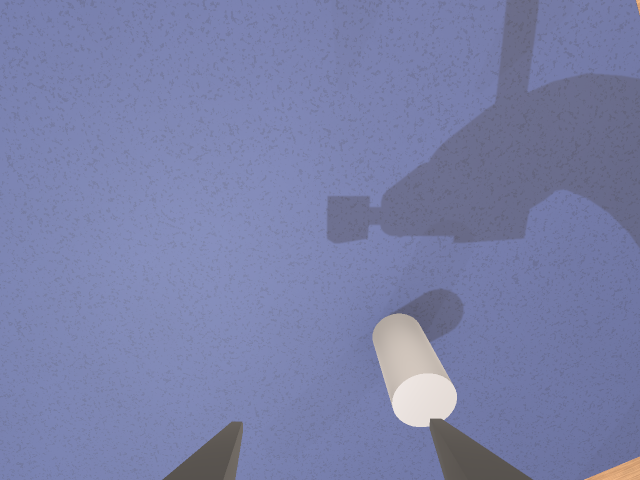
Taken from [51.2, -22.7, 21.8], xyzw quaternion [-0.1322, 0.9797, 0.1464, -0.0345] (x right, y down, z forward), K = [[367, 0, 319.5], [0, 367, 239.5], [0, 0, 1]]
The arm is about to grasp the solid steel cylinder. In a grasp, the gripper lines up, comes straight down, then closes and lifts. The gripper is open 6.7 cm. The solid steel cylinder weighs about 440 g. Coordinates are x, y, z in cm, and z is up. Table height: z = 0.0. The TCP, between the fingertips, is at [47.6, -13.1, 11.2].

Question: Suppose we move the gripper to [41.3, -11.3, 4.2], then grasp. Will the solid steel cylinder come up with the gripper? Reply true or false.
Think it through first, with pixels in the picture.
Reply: Open fingertips: [365, 376] and [481, 374]
Their height above the table: 4.2 cm
Way in: clear.
The fingers overlap it by 2.0 cm from their tips.
Width at the pads: 3.3 cm
Once gripped, the pads press on it head-on.
Weight: about 440 g
Center of mass: [409, 364], 0.0 cm horizontally from the middle of where it's gripped
The pads can hold that.
Answer: true

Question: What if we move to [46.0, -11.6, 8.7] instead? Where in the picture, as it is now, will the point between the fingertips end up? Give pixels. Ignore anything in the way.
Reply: [358, 414]

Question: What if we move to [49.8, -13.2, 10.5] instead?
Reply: [277, 396]
